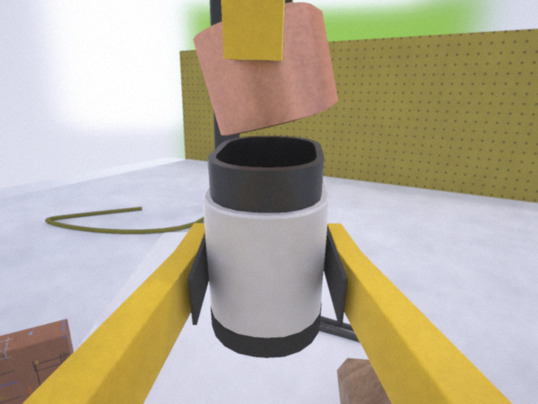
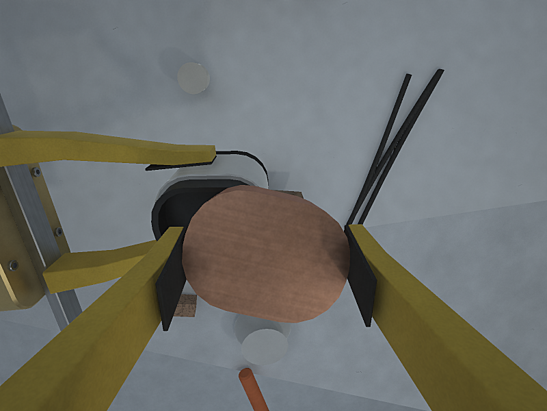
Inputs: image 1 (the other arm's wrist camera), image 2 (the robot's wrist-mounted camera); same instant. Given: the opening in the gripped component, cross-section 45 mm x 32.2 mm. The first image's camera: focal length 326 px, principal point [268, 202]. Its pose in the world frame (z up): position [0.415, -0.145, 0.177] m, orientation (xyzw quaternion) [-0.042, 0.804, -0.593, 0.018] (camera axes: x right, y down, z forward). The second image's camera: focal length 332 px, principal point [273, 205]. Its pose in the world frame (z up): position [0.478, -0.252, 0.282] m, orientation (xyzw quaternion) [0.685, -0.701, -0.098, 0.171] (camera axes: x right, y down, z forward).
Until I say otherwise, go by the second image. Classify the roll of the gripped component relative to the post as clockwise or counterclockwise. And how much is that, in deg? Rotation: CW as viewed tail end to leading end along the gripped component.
14 degrees clockwise
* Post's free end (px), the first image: [268, 149]
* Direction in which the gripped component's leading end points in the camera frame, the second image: [-0.05, -0.12, 0.99]
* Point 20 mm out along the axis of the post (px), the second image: [198, 250]
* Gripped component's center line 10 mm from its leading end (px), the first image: [275, 86]
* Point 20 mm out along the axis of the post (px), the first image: [268, 74]
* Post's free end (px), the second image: [208, 225]

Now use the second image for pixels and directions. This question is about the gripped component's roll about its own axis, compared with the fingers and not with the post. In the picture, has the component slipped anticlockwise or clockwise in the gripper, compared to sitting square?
clockwise

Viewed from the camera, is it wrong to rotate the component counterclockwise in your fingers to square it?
No
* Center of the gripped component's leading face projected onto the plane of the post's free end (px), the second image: [264, 230]

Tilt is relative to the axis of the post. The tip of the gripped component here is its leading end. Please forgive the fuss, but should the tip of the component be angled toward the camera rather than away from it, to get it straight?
Yes
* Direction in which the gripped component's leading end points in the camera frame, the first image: [0.25, 0.92, 0.31]
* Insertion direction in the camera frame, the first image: [0.00, 0.93, 0.37]
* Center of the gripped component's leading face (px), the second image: [264, 237]
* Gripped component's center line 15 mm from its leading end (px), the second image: [266, 247]
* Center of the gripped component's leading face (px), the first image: [282, 116]
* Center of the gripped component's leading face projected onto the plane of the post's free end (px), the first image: [281, 135]

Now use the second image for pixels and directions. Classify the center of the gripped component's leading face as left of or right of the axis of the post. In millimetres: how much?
22.0 mm right

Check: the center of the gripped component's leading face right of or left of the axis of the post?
Right
